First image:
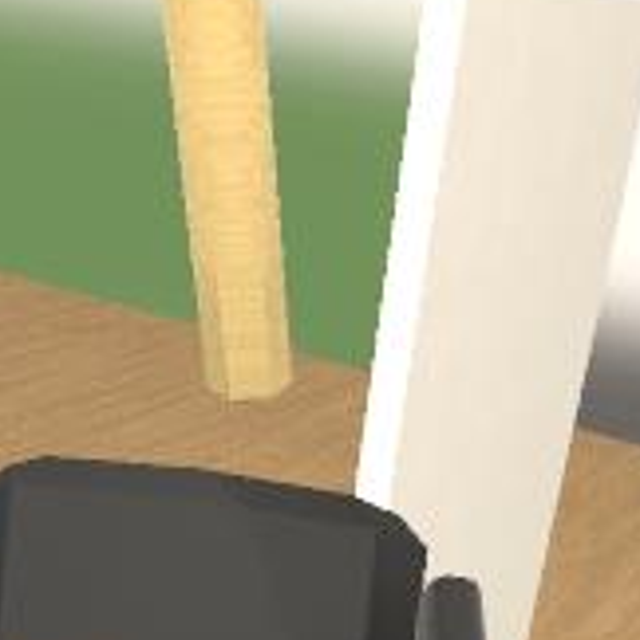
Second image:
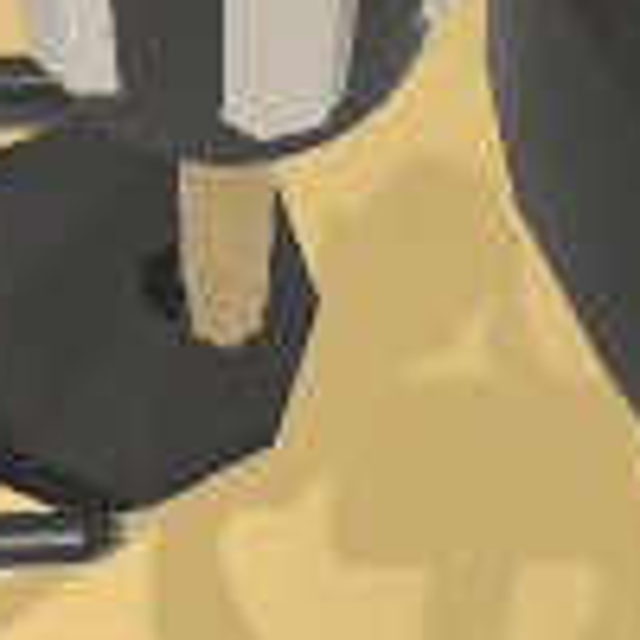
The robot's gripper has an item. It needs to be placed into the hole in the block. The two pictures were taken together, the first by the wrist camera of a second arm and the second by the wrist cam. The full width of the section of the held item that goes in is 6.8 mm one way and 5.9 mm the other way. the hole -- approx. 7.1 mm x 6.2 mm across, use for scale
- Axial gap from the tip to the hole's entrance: 9 mm
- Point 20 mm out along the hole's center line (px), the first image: [224, 238]
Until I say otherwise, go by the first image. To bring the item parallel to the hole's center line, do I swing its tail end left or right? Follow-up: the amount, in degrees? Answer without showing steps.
12 deg right
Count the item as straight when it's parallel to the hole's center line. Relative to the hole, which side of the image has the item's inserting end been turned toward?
Right
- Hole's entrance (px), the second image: [172, 284]
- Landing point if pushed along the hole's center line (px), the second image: [171, 322]
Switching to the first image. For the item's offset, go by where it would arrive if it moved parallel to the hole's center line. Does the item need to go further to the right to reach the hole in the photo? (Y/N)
N
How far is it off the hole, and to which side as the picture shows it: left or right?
3 mm to the right
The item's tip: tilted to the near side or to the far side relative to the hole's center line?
Far side
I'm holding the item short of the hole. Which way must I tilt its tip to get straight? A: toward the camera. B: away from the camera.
A
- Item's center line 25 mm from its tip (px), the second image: [226, 212]
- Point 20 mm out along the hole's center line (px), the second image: [303, 253]
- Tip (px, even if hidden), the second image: [225, 311]
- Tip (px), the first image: [250, 389]
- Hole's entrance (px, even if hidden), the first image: [198, 490]
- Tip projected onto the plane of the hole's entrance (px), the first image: [239, 495]
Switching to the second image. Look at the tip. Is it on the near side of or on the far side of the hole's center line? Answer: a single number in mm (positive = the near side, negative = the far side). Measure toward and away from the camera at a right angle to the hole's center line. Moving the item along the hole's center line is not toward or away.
1
